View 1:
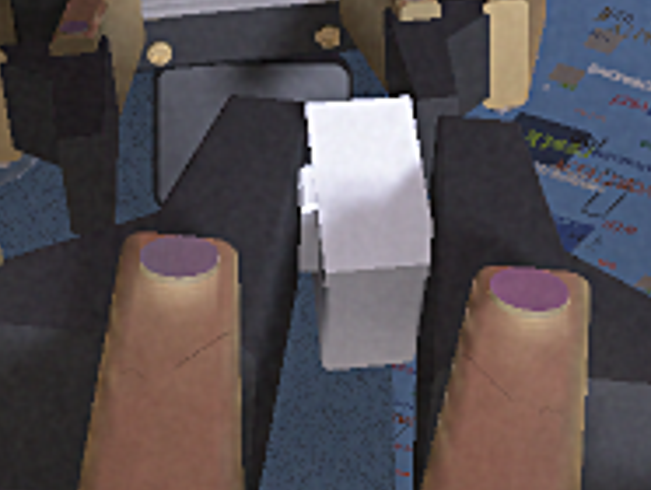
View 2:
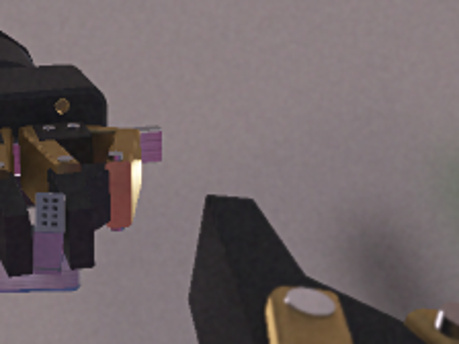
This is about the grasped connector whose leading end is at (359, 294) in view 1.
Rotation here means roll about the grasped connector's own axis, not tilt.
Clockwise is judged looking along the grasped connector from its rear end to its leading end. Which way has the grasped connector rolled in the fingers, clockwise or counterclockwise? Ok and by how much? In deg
Counterclockwise, 12 degrees
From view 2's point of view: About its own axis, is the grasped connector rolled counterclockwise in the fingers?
No
